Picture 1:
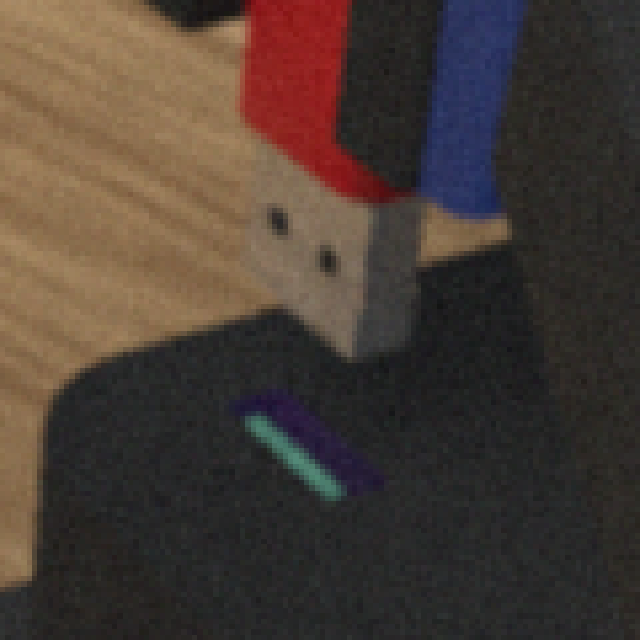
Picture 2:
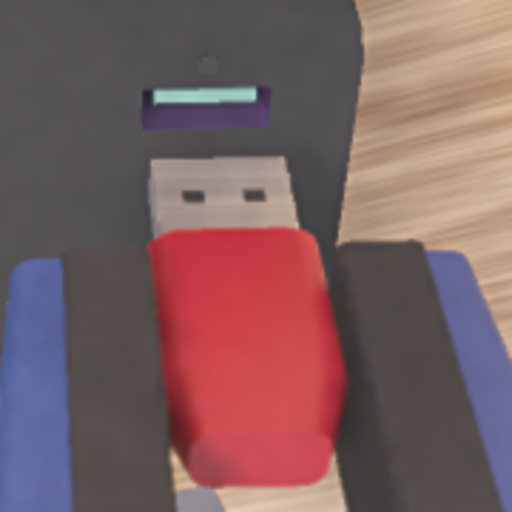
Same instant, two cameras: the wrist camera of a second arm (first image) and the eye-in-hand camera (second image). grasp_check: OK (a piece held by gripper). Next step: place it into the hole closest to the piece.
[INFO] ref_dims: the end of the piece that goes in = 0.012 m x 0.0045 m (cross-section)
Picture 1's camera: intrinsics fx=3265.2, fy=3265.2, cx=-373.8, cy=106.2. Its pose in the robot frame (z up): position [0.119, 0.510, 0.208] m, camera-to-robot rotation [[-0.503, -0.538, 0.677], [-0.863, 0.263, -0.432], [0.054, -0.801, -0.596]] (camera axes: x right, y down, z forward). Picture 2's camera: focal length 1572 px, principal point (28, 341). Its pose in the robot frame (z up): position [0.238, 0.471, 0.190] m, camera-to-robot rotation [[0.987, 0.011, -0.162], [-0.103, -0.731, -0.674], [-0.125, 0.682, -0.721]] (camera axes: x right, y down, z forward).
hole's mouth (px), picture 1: (306, 443)
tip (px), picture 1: (323, 307)
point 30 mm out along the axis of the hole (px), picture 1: (355, 43)
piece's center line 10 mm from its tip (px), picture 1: (339, 174)
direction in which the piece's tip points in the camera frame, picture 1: [0.00, 0.87, 0.50]
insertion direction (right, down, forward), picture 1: [0.00, 0.87, 0.50]
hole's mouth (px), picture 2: (205, 108)
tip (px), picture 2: (216, 176)
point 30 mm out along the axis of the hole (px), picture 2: (239, 321)
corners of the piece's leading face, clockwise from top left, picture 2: (150, 158), (285, 155), (280, 195), (149, 197)
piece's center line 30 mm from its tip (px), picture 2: (252, 416)
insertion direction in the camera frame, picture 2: [-0.01, -0.69, 0.73]
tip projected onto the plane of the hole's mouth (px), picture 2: (205, 108)
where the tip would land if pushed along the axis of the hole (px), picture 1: (306, 443)
